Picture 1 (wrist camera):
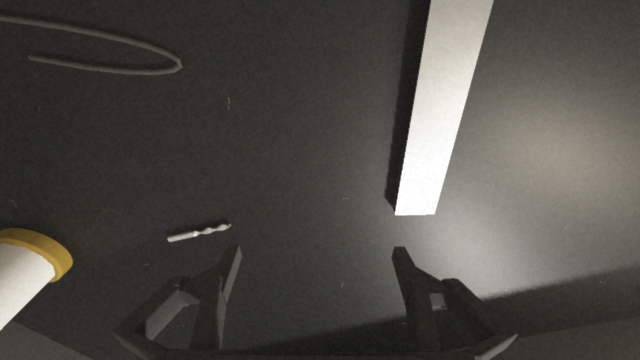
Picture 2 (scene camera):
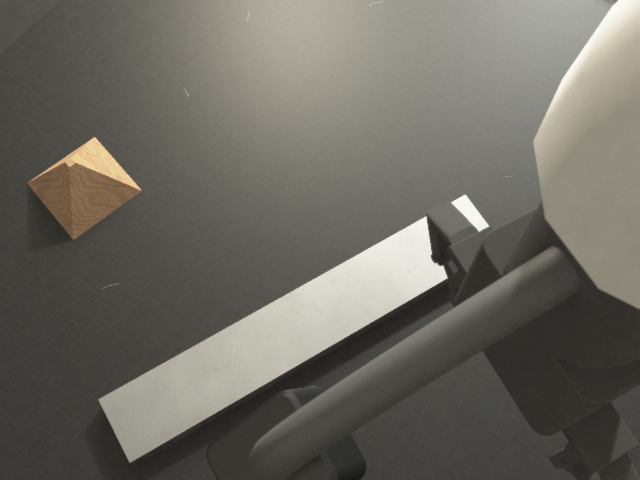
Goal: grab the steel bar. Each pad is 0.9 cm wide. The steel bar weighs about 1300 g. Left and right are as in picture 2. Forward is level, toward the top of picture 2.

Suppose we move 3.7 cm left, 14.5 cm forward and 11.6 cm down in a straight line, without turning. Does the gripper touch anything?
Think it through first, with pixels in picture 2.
Path of the gripper's tip: (508, 375) to (394, 203)
Height above the table: 14.8 cm to 3.2 cm
Nothing is in the way.
Answer: No
